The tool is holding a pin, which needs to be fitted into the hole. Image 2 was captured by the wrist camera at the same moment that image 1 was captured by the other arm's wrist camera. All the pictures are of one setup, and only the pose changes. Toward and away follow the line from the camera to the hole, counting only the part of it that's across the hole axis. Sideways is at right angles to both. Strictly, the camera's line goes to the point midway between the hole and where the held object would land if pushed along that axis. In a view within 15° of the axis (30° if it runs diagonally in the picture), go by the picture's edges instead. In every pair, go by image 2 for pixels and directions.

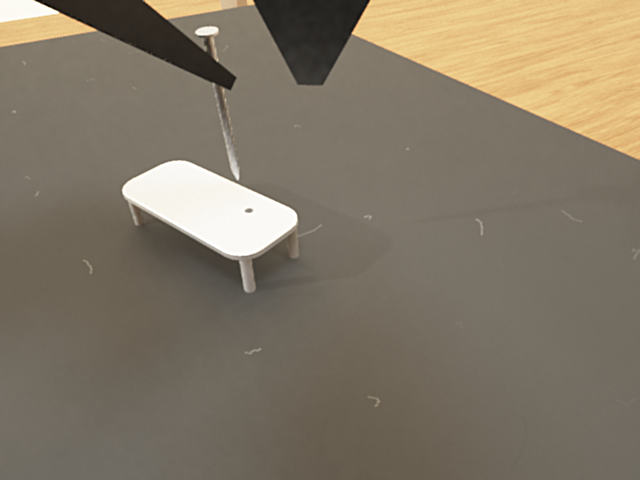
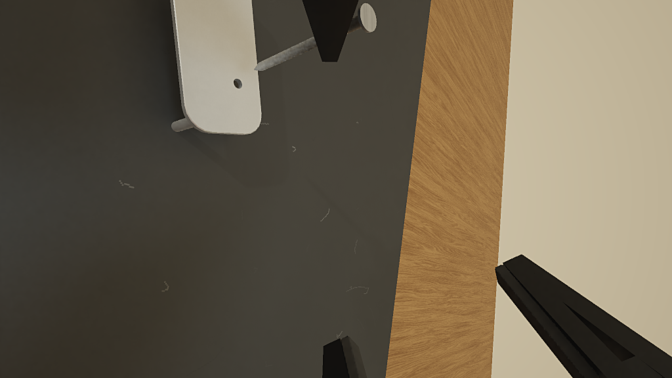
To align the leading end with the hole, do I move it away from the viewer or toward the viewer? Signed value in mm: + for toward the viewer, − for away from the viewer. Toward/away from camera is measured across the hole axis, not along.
-1.0

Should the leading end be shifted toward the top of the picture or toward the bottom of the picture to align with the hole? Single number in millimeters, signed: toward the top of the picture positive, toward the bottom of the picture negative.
-2.7

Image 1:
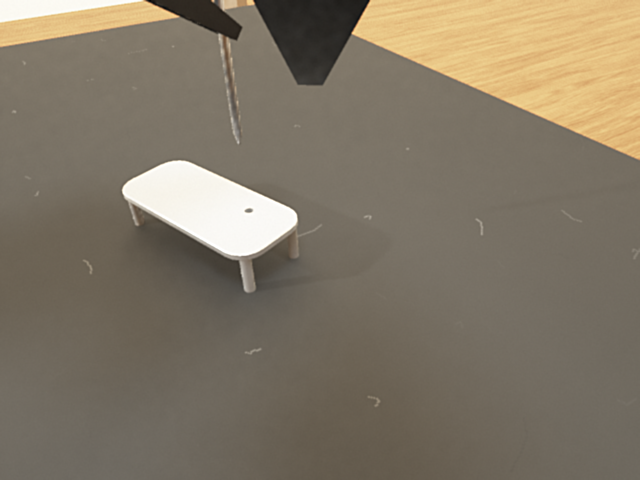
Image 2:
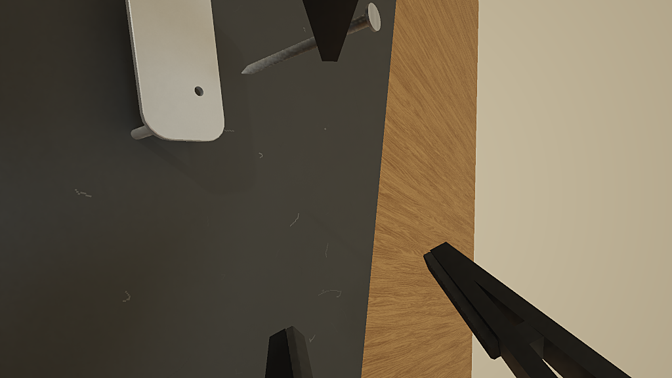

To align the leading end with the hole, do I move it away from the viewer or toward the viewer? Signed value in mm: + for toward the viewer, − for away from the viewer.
0.0

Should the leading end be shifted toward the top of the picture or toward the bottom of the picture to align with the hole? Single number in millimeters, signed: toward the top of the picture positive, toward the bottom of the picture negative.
0.0
